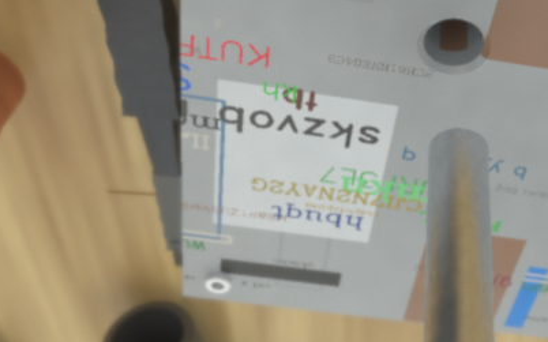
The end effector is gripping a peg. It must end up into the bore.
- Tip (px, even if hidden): x=458, y=146
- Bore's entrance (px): x=453, y=46
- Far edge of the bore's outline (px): x=453, y=70
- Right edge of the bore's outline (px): x=484, y=46
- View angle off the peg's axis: 46 degrees
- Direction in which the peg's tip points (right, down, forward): [0.00, -0.73, 0.68]
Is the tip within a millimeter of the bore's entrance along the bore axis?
No
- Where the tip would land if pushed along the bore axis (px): x=458, y=83
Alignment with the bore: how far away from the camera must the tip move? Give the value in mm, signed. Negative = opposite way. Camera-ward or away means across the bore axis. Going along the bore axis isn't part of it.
-5.8
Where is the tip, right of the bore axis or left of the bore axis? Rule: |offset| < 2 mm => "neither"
neither
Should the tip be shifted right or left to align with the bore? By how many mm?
0.6 mm left
